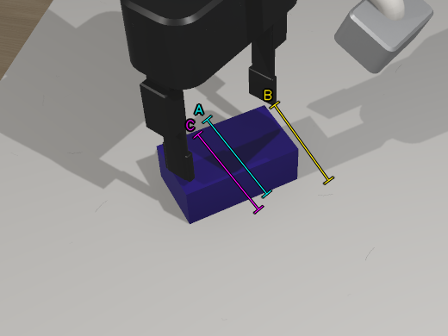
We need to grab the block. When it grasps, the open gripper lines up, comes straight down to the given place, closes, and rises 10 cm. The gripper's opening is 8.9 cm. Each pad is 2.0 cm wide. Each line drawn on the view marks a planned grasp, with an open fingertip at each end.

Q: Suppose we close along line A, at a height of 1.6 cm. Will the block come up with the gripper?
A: Yes.
